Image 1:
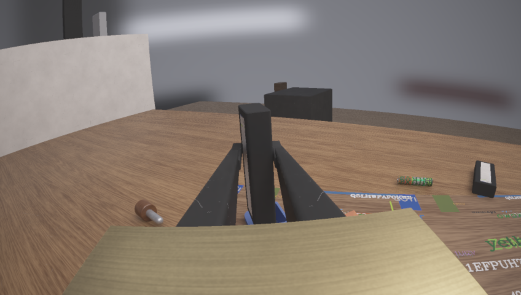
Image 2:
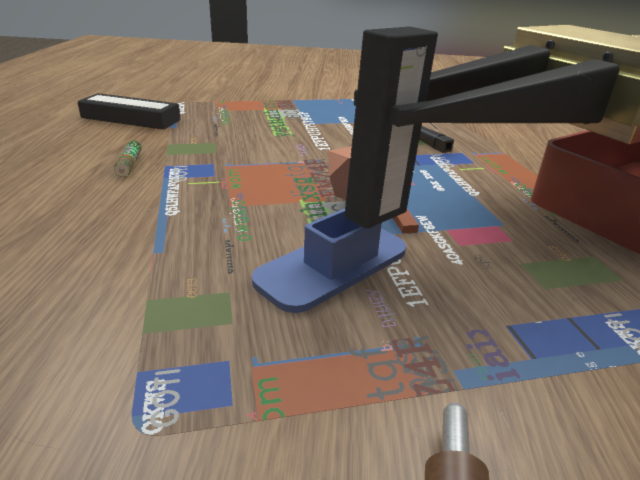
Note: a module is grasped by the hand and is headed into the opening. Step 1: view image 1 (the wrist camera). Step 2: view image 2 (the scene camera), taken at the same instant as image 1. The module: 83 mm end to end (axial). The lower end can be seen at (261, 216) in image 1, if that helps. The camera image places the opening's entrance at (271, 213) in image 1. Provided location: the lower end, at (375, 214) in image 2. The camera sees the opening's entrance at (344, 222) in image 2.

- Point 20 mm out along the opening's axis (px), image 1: (270, 191)
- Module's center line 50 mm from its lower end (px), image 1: (256, 154)
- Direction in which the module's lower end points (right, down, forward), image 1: [0.06, 0.94, 0.33]
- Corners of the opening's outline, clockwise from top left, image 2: (309, 225), (353, 207), (377, 219), (333, 239)
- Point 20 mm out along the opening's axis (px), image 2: (346, 185)
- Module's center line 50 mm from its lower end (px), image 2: (390, 113)
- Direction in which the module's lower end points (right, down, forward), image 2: [-0.06, 0.85, 0.52]
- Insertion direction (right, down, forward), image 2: [-0.04, 0.85, 0.52]
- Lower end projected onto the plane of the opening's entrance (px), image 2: (374, 224)
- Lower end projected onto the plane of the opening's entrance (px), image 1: (261, 222)

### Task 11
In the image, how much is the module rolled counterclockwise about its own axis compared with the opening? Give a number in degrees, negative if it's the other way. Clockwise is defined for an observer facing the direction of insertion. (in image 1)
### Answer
-1.1

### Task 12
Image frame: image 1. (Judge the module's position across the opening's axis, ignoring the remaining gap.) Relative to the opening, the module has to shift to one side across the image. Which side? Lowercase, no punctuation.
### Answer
right

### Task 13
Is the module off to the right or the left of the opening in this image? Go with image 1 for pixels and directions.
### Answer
The left

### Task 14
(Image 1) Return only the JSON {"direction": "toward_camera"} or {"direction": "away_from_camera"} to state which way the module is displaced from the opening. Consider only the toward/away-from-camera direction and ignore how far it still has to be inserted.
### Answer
{"direction": "toward_camera"}

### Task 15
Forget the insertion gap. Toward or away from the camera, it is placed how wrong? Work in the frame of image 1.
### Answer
Too much toward the camera

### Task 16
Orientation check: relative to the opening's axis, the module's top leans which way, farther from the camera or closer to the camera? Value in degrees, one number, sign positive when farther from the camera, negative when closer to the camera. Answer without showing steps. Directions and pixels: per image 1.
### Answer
-1.1

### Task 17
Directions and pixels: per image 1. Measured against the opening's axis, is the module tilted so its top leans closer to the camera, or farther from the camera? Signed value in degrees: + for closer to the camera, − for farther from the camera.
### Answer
1.1

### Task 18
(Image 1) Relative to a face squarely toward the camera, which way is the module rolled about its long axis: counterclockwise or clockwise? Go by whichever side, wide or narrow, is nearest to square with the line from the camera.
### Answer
Counterclockwise

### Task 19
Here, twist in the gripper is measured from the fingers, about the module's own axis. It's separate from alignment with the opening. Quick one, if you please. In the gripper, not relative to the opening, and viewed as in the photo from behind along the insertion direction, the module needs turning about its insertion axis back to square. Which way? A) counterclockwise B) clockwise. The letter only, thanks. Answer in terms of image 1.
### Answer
B

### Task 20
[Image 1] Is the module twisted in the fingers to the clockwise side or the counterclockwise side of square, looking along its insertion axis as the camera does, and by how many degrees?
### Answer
the counterclockwise side, 12.0 degrees

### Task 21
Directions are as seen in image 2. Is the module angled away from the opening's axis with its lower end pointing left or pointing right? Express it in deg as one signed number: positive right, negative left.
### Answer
-1.3

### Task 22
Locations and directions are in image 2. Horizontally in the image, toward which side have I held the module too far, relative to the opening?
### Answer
The right.

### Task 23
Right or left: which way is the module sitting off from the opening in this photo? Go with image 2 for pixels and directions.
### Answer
right
